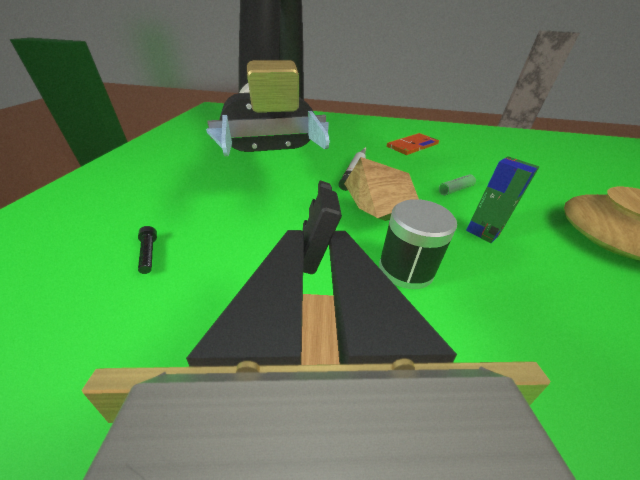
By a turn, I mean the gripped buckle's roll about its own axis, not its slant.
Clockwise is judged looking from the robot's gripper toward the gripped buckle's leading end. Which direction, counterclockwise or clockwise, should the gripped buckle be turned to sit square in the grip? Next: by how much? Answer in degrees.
18 deg counterclockwise
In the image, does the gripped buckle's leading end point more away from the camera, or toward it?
away
